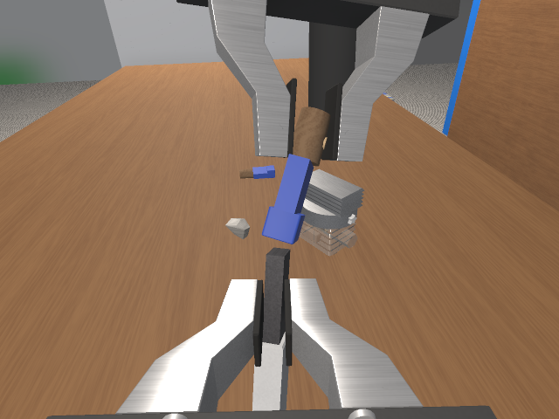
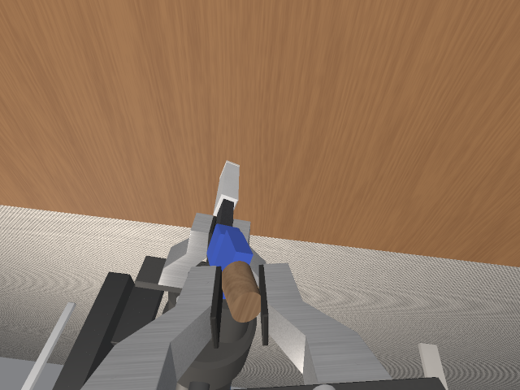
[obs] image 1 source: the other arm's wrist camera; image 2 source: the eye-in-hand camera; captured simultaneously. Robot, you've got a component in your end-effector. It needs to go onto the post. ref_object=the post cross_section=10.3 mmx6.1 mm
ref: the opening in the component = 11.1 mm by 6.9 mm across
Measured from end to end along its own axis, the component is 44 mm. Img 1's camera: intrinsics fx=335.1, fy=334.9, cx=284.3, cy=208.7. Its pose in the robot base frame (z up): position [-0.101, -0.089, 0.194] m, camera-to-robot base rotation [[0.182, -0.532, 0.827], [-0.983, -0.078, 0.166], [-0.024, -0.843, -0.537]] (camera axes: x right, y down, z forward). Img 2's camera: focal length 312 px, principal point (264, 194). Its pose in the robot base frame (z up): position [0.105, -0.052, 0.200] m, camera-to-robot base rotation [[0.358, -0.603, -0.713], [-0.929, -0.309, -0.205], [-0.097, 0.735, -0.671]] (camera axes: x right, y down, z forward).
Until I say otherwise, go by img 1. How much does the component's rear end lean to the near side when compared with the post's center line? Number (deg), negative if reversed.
-5.3
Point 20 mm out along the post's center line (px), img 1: (281, 193)
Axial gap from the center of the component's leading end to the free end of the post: 4.4 mm
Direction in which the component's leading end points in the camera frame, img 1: [-0.27, 0.96, 0.04]
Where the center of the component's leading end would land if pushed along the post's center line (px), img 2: (223, 235)
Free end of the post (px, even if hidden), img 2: (222, 238)
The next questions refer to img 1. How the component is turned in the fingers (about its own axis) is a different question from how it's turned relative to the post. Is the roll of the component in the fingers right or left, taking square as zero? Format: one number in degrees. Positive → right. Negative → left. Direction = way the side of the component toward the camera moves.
-20.6
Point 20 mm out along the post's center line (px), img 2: (219, 265)
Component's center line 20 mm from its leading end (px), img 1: (296, 181)
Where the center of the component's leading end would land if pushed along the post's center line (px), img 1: (279, 250)
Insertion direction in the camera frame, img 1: [-0.06, 0.99, 0.13]
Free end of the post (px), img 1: (278, 251)
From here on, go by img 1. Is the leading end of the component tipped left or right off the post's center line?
Left
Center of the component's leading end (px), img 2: (222, 240)
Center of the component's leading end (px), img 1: (280, 238)
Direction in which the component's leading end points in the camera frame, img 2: [-0.30, -0.35, 0.89]
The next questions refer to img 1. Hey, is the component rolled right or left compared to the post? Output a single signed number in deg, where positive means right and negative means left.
2.3
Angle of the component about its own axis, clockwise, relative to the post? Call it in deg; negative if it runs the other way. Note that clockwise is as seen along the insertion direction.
-2.3
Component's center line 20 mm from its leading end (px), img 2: (232, 265)
